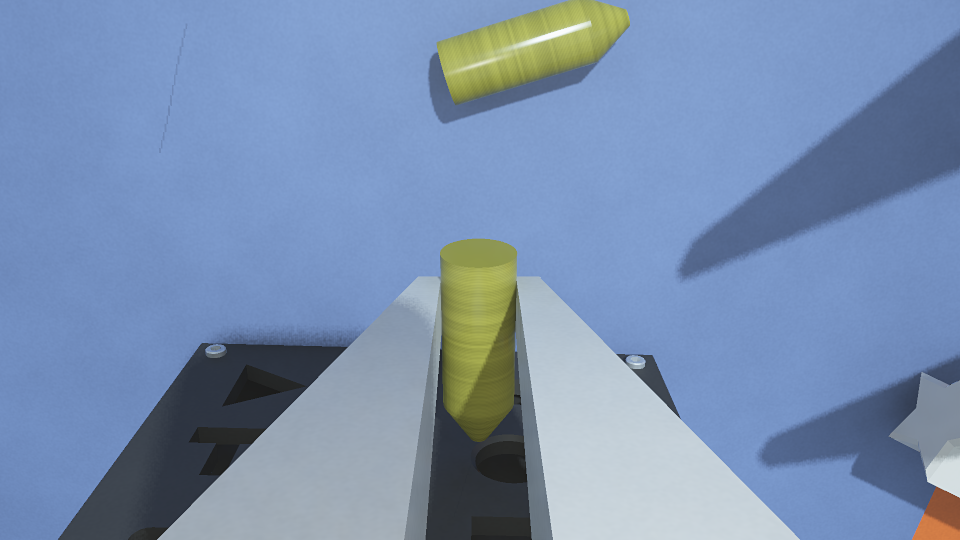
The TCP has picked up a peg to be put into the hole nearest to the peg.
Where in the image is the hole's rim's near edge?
(511, 480)

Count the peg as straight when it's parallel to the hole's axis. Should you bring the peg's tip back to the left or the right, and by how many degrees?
The left, 2°

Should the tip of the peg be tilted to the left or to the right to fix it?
The tip should be tilted to the left.

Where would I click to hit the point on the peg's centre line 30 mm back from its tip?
(478, 295)

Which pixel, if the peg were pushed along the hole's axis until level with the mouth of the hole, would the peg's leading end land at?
(478, 452)

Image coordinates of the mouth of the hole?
(511, 457)

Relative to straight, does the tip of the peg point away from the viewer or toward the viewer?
away

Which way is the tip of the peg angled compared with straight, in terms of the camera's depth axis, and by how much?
Away from the camera, 2°

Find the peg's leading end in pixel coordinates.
(478, 436)

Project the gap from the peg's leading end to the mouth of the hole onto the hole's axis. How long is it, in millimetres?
3.6 mm

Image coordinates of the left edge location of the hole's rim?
(475, 455)

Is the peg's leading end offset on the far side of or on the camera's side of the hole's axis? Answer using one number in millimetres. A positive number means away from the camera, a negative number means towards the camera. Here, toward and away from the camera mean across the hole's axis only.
1.3

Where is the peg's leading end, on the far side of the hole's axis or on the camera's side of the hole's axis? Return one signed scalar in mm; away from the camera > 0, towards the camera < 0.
1.3
